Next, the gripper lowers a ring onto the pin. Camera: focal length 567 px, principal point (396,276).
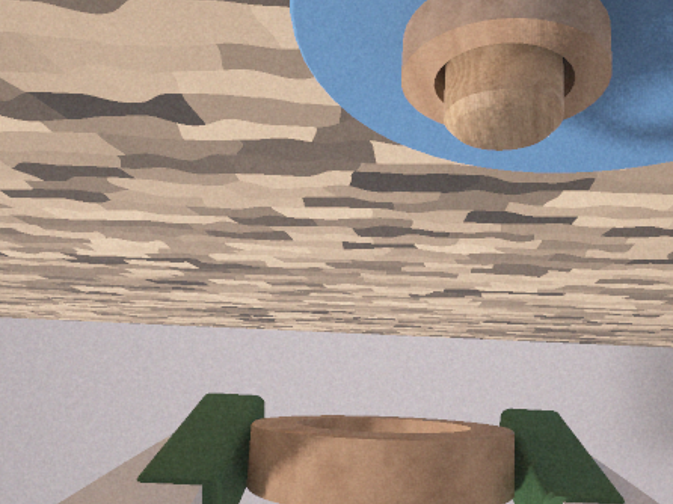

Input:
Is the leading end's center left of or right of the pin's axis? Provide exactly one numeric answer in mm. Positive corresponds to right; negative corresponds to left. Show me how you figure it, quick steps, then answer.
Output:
Leading end at (383,424), pin at (502,129)
Gap along the axis ≈ 58.4 mm
Pushed straight on, it lands at (401,100)
Its miss has a component of 101.9 px left
Scale that way ≈ 5.18 px/mm
Offset = 101.9 / 5.18 = 19.7 mm
=> -19.7
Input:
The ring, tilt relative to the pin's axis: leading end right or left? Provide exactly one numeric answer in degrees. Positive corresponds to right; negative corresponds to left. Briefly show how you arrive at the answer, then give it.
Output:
Leading end at (383,424)
10 mm back along its center line: (381,488)
If it were straight, that would be at (380,488)
The difference has a component of 0.8 px right
At about 6.19 px/mm, that's 0.8 / 6.19 = 0.1 mm
Its tail end leans asin(0.1 / 10) = 1° that way, so its leading end points left
=> -1
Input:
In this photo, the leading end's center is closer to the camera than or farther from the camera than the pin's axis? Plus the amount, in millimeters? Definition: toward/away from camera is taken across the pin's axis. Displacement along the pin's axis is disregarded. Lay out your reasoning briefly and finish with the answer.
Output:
Leading end at (383,424), pin at (502,129)
Gap along the axis ≈ 58.4 mm
Pushed straight on, it lands at (401,100)
Its miss has a component of 28.6 px closer to the camera
Scale that way ≈ 2.53 px/mm
Offset = 28.6 / 2.53 = 11.3 mm
=> 11.3 mm closer
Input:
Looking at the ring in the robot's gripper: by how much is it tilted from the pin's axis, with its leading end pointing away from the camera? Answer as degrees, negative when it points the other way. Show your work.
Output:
Leading end at (383,424)
10 mm back along its center line: (381,488)
If it were straight, that would be at (380,488)
The difference has a component of 0.4 px farther from the camera
At about 1.15 px/mm, that's 0.4 / 1.15 = 0.3 mm
Its tail end leans asin(0.3 / 10) = 2° that way, so its leading end points closer to the camera
=> -2
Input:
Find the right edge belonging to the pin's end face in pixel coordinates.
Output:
(552,129)
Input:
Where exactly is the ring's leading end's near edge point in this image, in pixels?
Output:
(366,436)
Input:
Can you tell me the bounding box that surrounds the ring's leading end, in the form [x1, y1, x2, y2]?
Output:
[253, 415, 514, 438]
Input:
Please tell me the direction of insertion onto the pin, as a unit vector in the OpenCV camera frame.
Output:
[0.05, -0.98, 0.21]
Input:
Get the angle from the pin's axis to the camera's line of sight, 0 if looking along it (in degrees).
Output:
63
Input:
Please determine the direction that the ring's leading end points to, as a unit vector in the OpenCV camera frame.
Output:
[0.04, -0.98, 0.18]
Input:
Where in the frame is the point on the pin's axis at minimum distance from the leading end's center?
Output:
(498,428)
